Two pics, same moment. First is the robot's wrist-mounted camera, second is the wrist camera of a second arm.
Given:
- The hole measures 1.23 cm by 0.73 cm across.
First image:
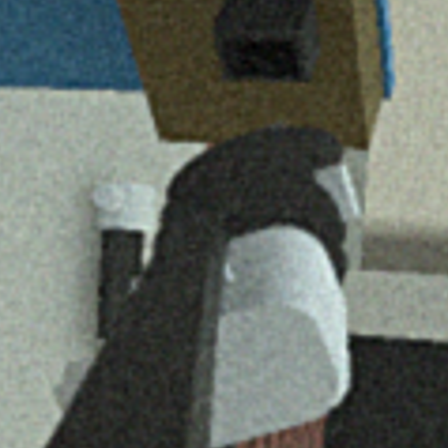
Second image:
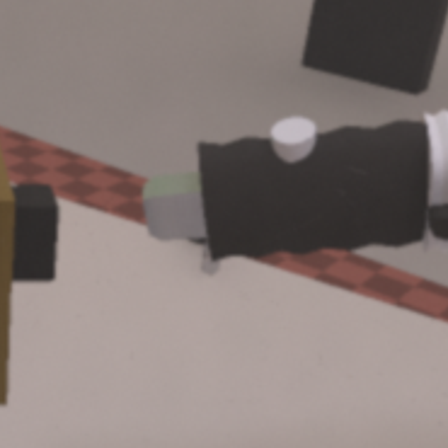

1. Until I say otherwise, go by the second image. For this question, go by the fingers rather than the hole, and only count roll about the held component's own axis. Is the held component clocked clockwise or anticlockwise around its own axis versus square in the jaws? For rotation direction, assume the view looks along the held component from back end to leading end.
anticlockwise

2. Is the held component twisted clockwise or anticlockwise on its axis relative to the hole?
anticlockwise

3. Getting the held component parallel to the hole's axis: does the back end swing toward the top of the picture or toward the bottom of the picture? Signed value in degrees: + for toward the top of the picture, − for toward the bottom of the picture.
-4

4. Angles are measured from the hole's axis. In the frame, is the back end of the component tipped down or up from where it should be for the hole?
up

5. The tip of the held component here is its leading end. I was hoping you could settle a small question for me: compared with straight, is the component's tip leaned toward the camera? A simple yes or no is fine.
No

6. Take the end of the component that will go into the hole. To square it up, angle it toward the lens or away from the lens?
Toward the lens

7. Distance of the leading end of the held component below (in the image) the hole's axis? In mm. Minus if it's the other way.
-4.0

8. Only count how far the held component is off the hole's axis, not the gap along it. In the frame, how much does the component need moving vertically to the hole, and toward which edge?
4.0 mm, toward the bottom edge
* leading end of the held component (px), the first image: (256, 144)
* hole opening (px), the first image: (260, 58)
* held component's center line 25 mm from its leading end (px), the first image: (248, 214)
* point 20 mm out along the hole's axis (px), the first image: (230, 138)
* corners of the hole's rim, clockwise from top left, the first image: (221, 38), (293, 40), (299, 77), (229, 75)
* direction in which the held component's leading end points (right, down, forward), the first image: [0.00, -0.53, 0.85]
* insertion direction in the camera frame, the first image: [0.20, -0.77, 0.61]
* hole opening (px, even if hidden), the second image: (53, 232)
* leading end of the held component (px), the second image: (146, 209)
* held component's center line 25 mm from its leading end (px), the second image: (280, 197)
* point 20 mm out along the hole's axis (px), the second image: (156, 231)
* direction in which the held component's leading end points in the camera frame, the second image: [-0.97, 0.06, 0.25]
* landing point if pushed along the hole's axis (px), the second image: (52, 211)
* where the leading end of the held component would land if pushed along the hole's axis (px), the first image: (281, 72)

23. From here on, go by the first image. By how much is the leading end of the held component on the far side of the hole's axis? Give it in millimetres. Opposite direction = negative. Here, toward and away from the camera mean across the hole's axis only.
1.1
